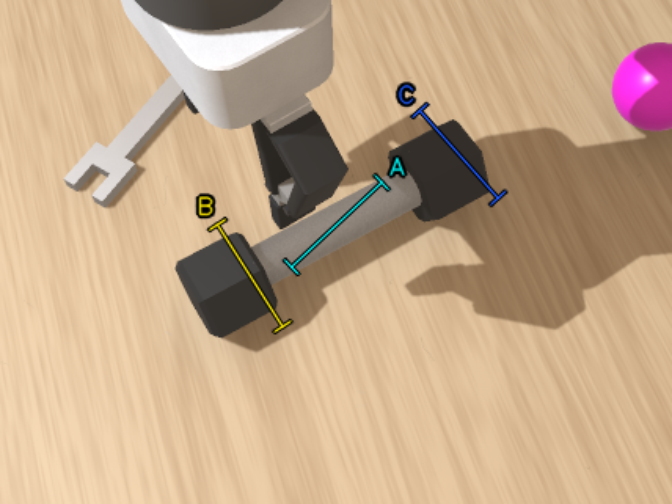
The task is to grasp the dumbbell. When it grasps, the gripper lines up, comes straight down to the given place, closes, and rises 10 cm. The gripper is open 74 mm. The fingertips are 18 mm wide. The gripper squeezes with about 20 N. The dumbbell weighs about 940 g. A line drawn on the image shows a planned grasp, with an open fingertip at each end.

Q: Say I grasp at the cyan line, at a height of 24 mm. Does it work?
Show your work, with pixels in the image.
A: Open fingertips: [291, 266] and [381, 182]
Way in: a finger hits the dumbbell at [276, 248].
Answer: No.
